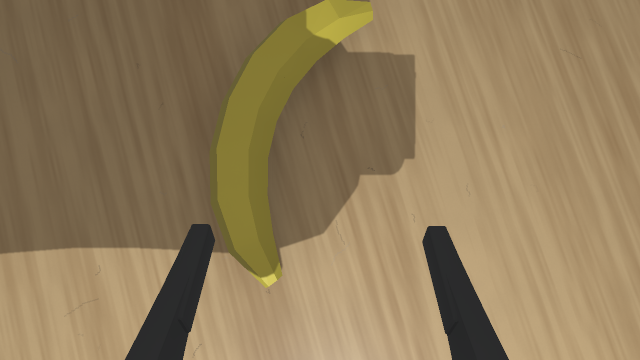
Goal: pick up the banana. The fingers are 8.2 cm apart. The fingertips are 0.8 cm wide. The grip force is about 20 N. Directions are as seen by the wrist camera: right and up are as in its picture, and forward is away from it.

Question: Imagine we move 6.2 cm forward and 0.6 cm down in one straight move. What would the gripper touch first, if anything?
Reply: The banana

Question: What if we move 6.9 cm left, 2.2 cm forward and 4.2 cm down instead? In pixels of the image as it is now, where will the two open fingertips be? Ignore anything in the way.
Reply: (74, 318) and (255, 319)
